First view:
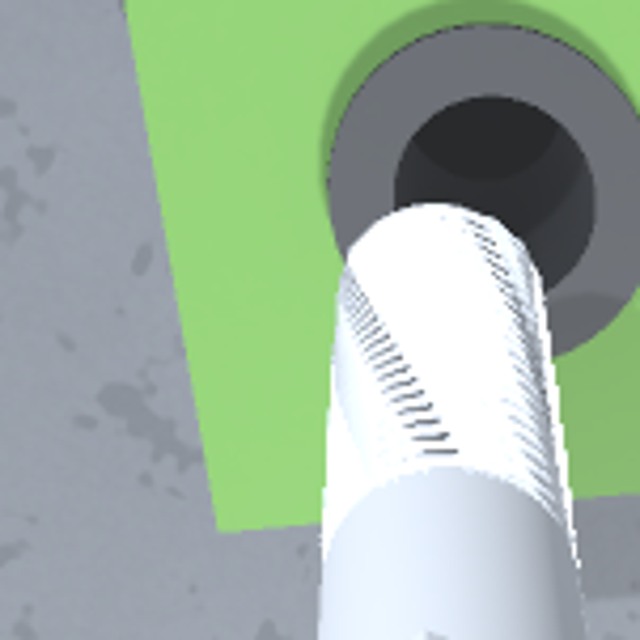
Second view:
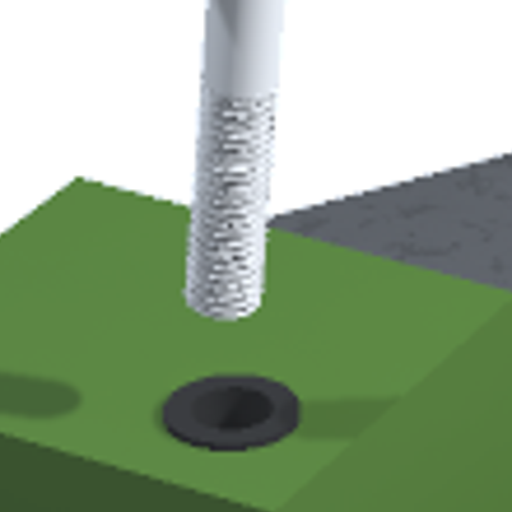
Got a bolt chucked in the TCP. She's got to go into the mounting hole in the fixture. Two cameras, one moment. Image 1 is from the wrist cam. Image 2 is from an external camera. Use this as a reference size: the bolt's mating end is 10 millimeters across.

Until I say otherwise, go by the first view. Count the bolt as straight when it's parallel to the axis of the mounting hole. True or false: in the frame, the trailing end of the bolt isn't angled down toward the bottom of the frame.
False

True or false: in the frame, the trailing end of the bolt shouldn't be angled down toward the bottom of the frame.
True

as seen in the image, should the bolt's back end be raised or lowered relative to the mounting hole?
it should be raised.

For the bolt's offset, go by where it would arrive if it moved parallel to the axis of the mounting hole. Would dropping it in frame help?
No

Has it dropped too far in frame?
Yes

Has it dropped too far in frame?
Yes

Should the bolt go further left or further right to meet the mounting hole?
right

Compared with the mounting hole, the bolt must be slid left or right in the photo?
Right

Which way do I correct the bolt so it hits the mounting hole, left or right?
right
